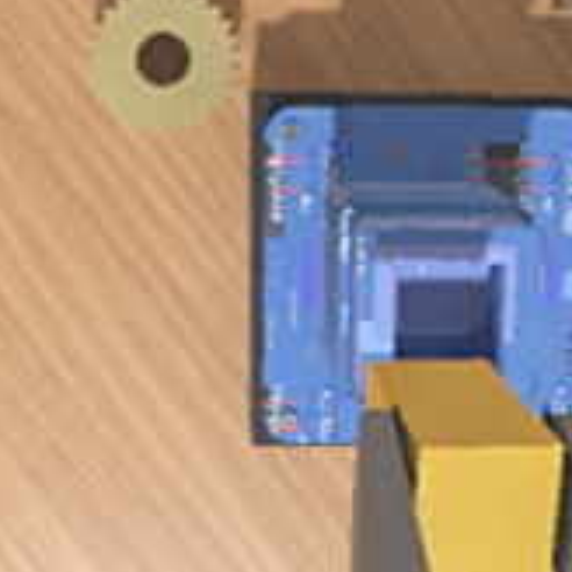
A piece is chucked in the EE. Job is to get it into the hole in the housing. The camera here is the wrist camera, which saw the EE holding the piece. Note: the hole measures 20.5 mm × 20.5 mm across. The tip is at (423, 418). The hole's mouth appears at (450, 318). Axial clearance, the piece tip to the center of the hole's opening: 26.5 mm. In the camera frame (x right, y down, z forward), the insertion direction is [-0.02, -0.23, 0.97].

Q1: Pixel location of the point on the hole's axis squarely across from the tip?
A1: (480, 354)
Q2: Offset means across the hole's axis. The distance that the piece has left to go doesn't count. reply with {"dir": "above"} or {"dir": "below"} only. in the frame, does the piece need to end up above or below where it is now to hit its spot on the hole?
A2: {"dir": "above"}
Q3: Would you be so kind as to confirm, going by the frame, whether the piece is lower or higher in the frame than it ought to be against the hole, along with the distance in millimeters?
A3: Lower, 11.0 mm
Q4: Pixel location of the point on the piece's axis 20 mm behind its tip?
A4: (450, 460)
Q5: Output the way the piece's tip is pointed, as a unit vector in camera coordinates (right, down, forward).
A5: [-0.06, -0.25, 0.97]
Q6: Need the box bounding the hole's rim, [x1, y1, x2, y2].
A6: [394, 264, 506, 372]
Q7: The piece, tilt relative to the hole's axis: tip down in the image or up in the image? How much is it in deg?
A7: Up, 1°
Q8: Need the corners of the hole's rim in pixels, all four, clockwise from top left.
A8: (397, 264), (506, 264), (501, 370), (394, 372)
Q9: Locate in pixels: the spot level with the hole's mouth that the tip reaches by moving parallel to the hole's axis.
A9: (399, 375)
